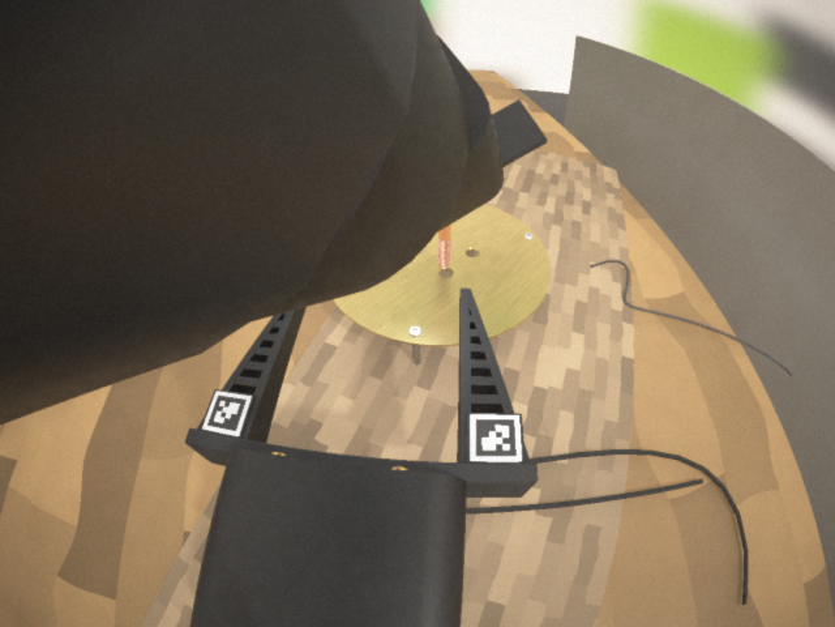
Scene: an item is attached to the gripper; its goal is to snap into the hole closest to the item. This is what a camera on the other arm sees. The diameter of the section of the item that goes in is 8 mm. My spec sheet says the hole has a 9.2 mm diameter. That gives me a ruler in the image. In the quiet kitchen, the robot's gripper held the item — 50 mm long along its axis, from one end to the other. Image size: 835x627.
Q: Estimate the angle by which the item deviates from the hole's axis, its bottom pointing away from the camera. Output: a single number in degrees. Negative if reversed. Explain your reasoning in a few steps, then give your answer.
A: If it were straight, the item would be seen about 50° from end-on
It's seen about 41° from end-on
Its rear end leans 50 - 41 = 9° towards the camera, so its bottom points away from the camera
=> 9
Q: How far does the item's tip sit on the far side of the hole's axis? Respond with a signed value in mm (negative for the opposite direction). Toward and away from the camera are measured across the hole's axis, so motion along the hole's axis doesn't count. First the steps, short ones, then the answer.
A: Bottom at (443, 263), hole at (445, 272)
Gap along the axis ≈ 5.5 mm
Pushed straight in, it lands at (443, 269)
Its miss has a component of 2.4 px away from the camera
Scale that way ≈ 0.98 px/mm
Offset = 2.4 / 0.98 = 2.4 mm
=> 2.4
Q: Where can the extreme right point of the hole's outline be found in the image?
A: (452, 272)
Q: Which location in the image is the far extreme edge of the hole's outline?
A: (445, 267)
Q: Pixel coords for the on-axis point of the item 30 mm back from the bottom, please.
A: (444, 231)
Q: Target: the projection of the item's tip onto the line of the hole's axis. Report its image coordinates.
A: (445, 266)
